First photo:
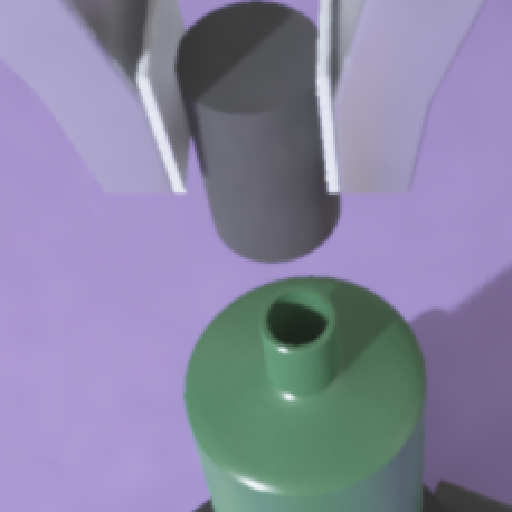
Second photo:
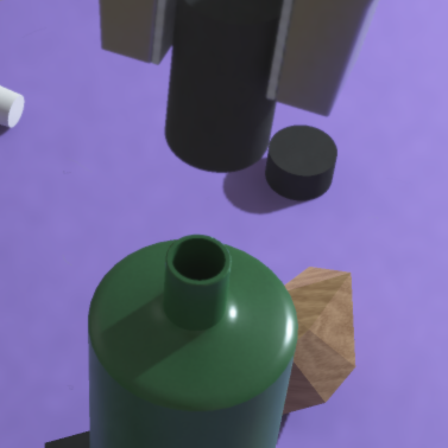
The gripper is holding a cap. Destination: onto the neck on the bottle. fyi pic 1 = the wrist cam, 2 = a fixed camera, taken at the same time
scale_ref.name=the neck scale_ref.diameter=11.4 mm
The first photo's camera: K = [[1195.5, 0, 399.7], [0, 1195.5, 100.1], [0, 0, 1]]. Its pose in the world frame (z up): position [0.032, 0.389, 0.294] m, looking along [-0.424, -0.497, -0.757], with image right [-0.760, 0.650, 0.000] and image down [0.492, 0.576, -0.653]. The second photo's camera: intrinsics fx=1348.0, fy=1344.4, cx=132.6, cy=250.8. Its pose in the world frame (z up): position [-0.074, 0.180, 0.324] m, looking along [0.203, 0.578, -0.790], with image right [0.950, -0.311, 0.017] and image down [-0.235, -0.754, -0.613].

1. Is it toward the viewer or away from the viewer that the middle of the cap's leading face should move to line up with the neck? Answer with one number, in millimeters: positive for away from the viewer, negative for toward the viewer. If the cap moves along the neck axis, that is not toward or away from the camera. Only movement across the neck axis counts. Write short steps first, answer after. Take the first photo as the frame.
The first photo: bottom at (277, 209), neck at (297, 318)
The second photo: bottom at (216, 135), neck at (198, 259)
Let g be the gap along the axis, d the offset away from the first photo's camera, and s the offset to the right in the first photo
s ≈ -0.9 mm
In the first photo it looks 13.9 mm out along the axis: 0.51 g + 0.86 d = 13.9
In the second photo it looks 19.5 mm out along the axis: 0.61 g - 0.79 d + 0.09 s = 19.5
Solving: g = 30.0 mm, d = -1.6 mm
So: 1.6

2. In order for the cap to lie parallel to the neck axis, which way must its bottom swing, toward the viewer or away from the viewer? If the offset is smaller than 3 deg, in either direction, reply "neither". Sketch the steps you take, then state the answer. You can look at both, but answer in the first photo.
If it were straight, the cap would be seen about 36° from end-on
It's seen about 34° from end-on
Its top leans 36 - 34 = 2° toward the viewer, so its bottom points away from the viewer
So: neither

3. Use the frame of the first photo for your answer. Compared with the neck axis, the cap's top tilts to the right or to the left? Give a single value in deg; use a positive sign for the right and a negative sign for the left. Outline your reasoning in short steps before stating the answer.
Bottom at (277, 209)
30 mm back along its center line: (249, 55)
If it were straight, that would be at (255, 48)
The difference has a component of 6.8 px to the left
At about 9.26 px/mm, that's 6.8 / 9.26 = 0.7 mm
Its top leans asin(0.7 / 30) = 1° that way, so its bottom points to the right
So: -1
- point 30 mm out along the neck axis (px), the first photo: (282, 198)
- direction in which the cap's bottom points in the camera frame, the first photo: [0.02, 0.63, 0.78]
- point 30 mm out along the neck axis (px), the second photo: (209, 141)
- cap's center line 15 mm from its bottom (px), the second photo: (226, 64)
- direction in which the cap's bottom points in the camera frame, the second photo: [-0.05, 0.63, 0.78]
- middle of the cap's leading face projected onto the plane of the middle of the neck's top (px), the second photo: (205, 252)
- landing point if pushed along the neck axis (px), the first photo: (293, 328)
